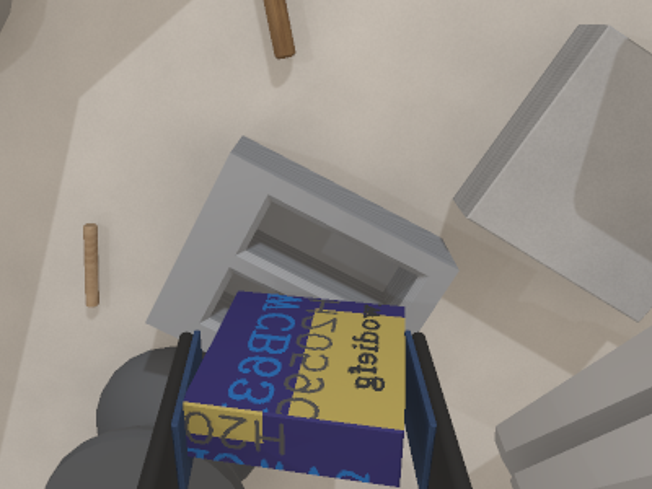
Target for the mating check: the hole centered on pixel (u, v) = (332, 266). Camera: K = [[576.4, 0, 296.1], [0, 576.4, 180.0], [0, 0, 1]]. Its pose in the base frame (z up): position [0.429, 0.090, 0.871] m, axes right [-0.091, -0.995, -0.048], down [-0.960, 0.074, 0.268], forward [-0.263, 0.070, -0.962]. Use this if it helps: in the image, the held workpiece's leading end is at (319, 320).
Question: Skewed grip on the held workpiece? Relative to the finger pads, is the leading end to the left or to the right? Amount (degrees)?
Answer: right, 10°
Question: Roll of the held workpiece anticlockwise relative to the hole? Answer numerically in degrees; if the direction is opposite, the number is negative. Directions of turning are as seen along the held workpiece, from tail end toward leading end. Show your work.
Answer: Across its leading end, its midline runs from (241, 312) to (401, 329)
Matched to the hole, that would run from (248, 282) to (390, 359)
So it's rolled about 27° anticlockwise
Final answer: 27
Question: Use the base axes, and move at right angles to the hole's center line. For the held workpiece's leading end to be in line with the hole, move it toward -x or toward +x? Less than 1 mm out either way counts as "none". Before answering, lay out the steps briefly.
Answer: Move to the right ≈ 3.5 mm, along [-0.08, -1.00, 0.00]
Move further from the camera ≈ -12.4 mm, along [-1.00, 0.08, 0.00]
x: 3.5 × -0.08 + -12.4 × -1.0 = 12.1 mm
Final answer: +x
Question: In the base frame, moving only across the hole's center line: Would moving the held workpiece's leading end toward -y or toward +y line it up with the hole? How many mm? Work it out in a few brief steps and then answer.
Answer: Move to the right ≈ 3.5 mm, along [-0.08, -1.00, 0.00]
Move further from the camera ≈ -12.4 mm, along [-1.00, 0.08, 0.00]
y: 3.5 × -1.0 + -12.4 × 0.08 = -4.5 mm
Final answer: -y, 4.5 mm
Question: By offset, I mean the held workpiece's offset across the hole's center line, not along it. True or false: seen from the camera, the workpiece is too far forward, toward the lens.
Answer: False
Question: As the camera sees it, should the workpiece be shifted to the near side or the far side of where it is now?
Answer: the near side
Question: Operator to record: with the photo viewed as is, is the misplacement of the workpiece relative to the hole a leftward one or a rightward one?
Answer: Leftward
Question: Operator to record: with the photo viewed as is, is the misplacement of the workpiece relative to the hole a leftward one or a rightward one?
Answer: Leftward
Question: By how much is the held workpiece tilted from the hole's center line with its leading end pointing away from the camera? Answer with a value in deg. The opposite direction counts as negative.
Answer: -5
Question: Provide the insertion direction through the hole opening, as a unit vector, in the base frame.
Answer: [0.00, 0.00, -1.00]
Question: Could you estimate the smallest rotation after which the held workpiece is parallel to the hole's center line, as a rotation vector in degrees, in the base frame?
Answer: [8, 5, 0]
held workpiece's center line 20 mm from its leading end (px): (308, 368)
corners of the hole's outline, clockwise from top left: (271, 203), (419, 279), (389, 325), (244, 252)
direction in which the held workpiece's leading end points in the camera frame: [0.18, -0.35, 0.92]
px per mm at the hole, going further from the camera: 3.2
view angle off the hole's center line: 24°
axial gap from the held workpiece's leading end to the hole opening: 9.0 mm
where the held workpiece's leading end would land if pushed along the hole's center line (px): (319, 305)
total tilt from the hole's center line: 9°
